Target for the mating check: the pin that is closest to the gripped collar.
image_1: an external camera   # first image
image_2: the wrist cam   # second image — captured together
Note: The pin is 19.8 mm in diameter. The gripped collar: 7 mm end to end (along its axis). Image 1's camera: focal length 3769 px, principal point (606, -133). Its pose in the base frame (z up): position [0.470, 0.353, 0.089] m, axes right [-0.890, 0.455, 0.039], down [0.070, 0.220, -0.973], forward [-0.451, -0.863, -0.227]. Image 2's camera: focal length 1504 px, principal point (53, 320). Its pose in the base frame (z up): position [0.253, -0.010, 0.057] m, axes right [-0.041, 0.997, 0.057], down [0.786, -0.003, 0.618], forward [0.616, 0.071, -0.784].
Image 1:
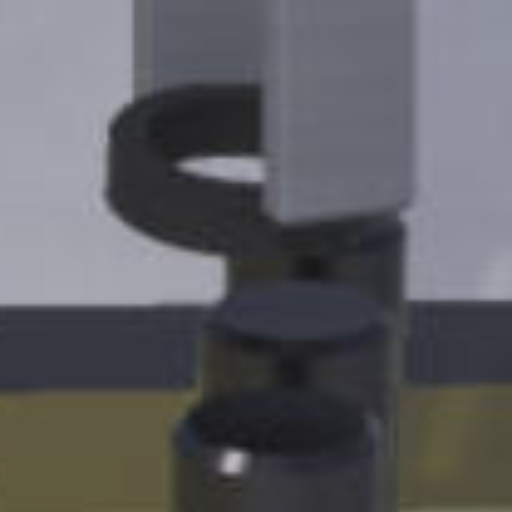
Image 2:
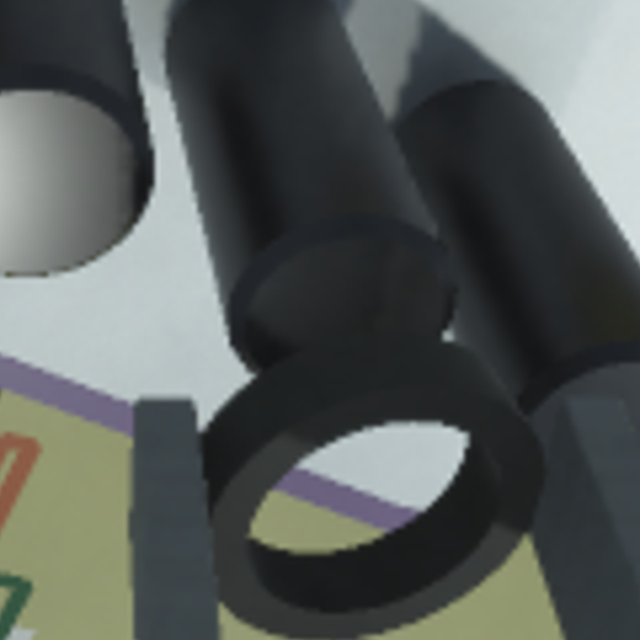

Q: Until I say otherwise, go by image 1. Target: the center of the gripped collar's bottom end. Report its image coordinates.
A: (243, 200)
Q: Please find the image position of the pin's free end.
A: (298, 309)
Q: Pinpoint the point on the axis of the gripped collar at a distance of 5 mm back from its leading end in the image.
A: (246, 154)
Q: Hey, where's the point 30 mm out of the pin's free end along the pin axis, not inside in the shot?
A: (304, 20)
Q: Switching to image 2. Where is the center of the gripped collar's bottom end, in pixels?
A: (346, 463)
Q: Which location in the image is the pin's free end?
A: (344, 319)
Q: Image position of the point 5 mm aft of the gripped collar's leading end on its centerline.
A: (367, 506)
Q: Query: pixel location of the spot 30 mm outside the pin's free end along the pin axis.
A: (436, 589)
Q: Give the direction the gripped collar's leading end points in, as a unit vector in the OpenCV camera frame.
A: [-0.18, -0.61, 0.77]
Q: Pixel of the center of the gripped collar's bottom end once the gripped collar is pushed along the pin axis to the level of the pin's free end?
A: (318, 370)
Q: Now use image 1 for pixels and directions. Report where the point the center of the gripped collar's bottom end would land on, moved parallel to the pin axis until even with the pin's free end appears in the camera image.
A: (241, 311)
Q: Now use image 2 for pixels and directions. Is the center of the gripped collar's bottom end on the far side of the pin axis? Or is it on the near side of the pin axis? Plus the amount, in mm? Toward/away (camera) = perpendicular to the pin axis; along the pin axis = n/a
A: far side, 4.6 mm
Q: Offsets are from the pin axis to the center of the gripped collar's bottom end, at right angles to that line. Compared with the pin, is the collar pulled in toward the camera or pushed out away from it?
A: Pushed out
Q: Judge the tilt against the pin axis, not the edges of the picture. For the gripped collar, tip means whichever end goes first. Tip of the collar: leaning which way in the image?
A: Left
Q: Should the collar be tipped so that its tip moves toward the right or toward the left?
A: Its tip should move toward the right.
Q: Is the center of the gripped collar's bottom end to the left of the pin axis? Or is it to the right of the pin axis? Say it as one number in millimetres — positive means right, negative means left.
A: -3.4
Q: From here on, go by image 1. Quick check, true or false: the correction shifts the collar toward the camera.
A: False
